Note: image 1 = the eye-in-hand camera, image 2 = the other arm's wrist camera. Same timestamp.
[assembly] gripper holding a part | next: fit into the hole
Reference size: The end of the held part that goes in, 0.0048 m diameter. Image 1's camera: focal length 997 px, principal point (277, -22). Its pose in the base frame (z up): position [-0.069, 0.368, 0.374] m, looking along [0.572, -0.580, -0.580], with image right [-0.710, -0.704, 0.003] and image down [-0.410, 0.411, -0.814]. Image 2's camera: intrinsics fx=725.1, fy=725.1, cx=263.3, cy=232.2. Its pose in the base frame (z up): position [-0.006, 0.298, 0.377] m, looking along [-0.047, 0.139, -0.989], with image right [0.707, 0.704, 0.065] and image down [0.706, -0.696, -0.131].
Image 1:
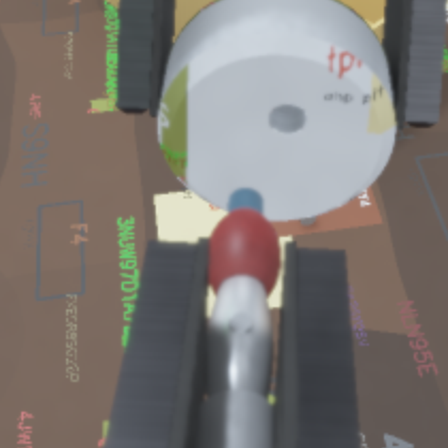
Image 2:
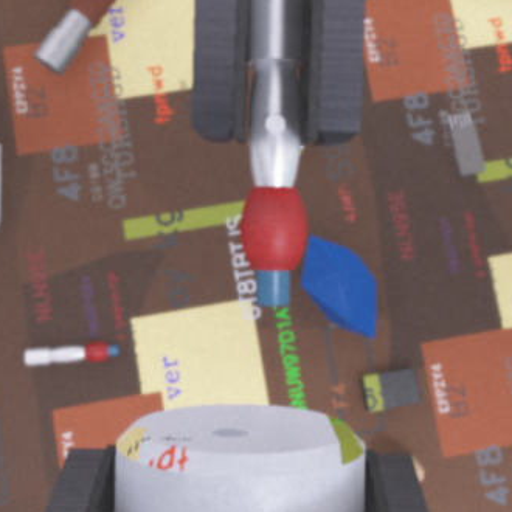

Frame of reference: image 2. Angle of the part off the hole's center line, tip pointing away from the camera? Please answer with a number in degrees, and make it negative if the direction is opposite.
3
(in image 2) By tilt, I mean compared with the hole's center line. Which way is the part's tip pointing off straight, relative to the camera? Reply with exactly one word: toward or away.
away
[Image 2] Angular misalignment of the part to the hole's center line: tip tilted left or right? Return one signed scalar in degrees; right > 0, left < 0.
1
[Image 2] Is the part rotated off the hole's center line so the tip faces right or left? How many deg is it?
1° right
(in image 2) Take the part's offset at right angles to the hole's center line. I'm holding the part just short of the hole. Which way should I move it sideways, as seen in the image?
Left.
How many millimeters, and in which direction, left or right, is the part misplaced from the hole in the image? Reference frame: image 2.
5.6 mm, right
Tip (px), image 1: (245, 201)
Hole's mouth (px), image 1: (287, 119)
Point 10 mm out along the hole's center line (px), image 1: (287, 164)
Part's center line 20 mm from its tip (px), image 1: (241, 314)
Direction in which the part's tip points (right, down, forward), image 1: [0.00, -0.45, 0.89]
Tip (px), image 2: (272, 303)
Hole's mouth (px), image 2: (230, 432)
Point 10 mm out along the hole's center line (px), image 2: (232, 361)
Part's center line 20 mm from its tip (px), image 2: (274, 163)
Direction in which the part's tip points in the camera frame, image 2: [-0.01, 1.00, 0.02]
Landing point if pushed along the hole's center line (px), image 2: (269, 433)
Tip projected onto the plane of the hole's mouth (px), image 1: (250, 115)
